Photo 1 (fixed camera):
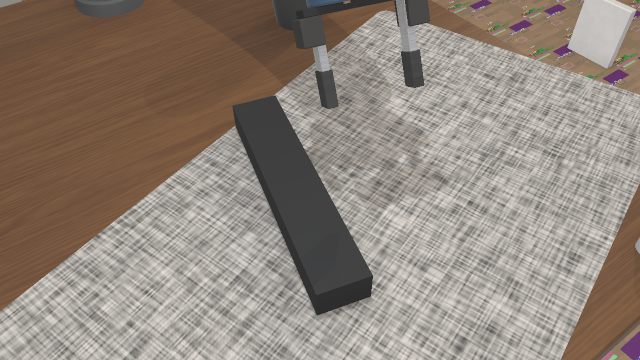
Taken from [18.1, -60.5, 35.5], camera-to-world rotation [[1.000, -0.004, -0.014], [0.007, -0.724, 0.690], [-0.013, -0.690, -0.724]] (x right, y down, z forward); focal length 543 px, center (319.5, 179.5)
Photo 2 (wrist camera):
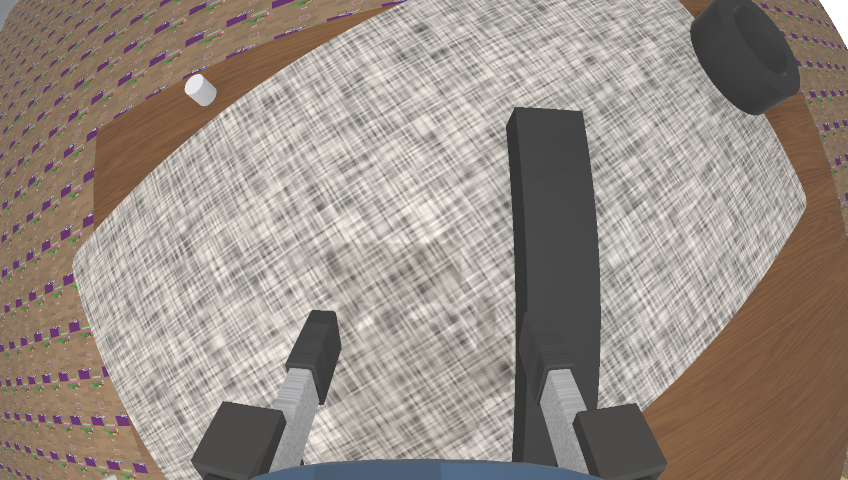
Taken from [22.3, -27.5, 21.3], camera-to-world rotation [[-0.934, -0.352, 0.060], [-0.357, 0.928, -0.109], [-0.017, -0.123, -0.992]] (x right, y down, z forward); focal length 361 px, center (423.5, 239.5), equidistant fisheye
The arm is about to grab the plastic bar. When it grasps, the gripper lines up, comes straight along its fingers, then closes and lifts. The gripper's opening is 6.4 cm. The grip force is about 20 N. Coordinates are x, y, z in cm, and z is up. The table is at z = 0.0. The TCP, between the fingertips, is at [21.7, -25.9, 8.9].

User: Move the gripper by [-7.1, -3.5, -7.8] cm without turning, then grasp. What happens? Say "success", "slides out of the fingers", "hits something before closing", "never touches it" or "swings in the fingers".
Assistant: success

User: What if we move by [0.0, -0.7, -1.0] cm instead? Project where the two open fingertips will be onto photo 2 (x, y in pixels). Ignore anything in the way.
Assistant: [353, 312] and [521, 312]

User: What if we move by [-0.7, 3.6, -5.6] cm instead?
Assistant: [356, 385] and [481, 386]

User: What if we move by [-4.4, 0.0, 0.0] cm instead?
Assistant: [456, 375] and [620, 364]

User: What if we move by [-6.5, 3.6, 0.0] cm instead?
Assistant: [471, 475] and [624, 455]
